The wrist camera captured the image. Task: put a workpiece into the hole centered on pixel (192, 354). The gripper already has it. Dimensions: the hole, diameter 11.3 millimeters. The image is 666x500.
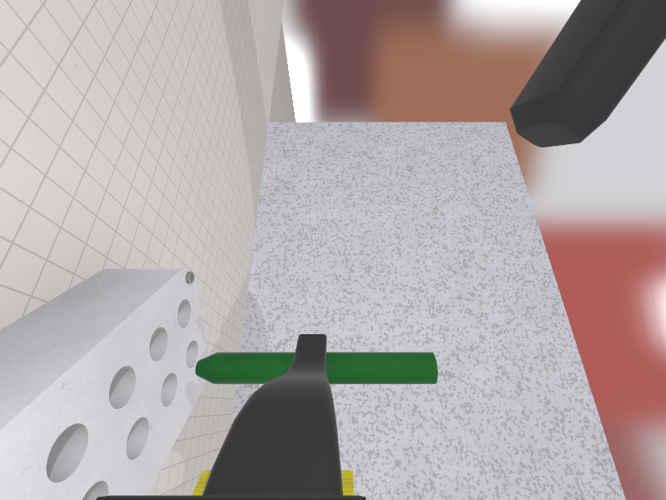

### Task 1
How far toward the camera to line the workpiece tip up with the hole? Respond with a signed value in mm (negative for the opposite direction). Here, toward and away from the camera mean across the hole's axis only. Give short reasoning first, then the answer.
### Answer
Tip at (198, 367), hole at (192, 354)
Gap along the axis ≈ 10.1 mm
Pushed straight in, it lands at (170, 367)
Its miss has a component of 19.4 px toward the camera
Scale that way ≈ 1.16 px/mm
Offset = 19.4 / 1.16 = 16.7 mm
Final answer: -16.7
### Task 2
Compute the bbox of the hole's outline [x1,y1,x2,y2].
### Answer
[186, 340, 198, 368]
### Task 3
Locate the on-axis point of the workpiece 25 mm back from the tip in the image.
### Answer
(267, 367)
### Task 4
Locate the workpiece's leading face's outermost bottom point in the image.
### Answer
(197, 375)
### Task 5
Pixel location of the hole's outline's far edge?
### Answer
(197, 354)
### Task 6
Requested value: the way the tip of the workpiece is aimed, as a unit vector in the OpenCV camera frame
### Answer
[-1.00, 0.00, 0.00]
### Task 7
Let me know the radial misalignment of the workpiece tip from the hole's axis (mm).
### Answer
17.5 mm
